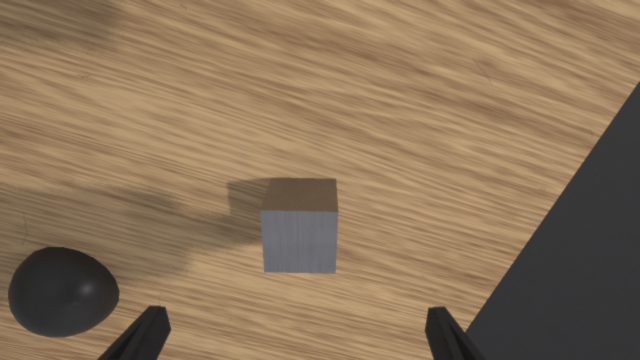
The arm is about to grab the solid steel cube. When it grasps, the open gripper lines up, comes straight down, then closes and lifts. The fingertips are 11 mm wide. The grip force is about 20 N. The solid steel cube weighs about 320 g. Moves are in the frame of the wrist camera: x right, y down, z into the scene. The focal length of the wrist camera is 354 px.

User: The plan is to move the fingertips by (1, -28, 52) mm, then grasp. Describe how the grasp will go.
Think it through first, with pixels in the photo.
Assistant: Open fingertips: (215, 222) and (397, 222)
Their height above the table: 18 mm
Way in: clear.
The fingers overlap it by 16 mm from their tips.
Width at the pads: 34 mm
Once gripped, the pads press on it head-on.
Weight: about 320 g
Center of mass: (301, 223), 1 mm horizontally from the middle of where it's gripped
The pads can hold that.
Answer: It's held firmly, and lifts cleanly.
